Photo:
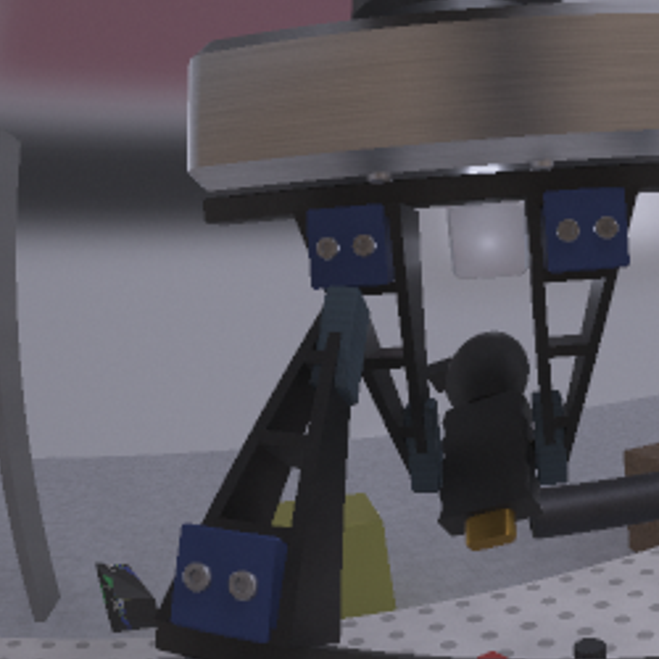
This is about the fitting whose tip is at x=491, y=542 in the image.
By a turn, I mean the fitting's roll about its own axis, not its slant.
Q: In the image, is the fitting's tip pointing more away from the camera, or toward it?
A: toward

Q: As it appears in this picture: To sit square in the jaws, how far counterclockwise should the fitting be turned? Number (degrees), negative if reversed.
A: -18
